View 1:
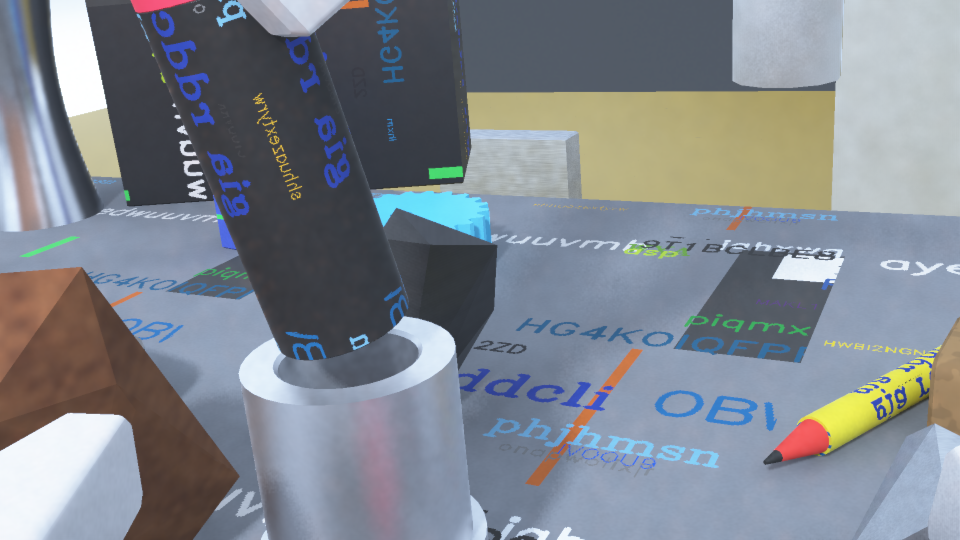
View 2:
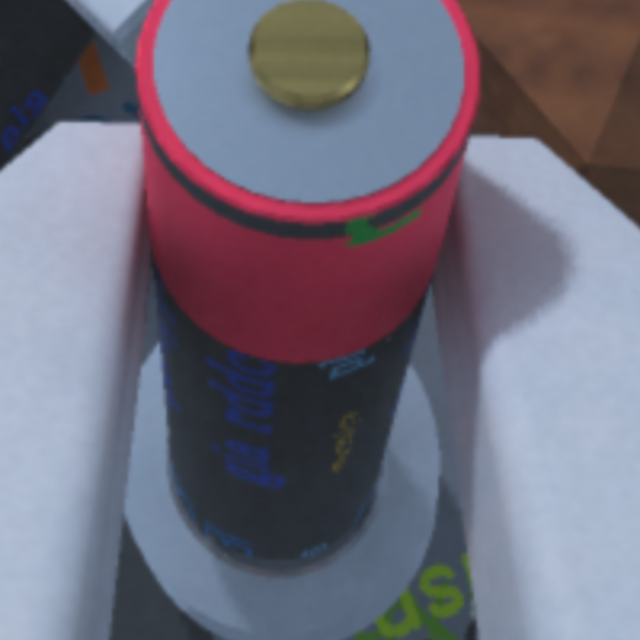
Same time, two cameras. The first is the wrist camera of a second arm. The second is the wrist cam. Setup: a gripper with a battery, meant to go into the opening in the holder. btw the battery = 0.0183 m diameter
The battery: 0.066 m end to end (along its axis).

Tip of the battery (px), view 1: [344, 323]
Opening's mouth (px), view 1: [348, 355]
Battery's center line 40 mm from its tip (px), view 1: [231, 32]
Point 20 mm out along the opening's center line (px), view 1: [328, 213]
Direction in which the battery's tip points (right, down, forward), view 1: [0.27, 0.87, 0.42]
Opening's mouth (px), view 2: [277, 454]
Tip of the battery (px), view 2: [274, 449]
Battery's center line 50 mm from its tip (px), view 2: [297, 187]
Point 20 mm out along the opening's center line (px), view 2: [272, 431]
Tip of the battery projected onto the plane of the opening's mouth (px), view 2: [275, 454]
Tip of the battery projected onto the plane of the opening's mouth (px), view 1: [348, 355]
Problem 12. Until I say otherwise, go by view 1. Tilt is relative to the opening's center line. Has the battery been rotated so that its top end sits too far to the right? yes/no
no
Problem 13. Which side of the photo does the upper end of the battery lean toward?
The left.
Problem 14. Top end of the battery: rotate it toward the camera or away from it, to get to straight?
Away
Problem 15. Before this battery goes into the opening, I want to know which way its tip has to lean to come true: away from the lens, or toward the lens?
Toward the lens
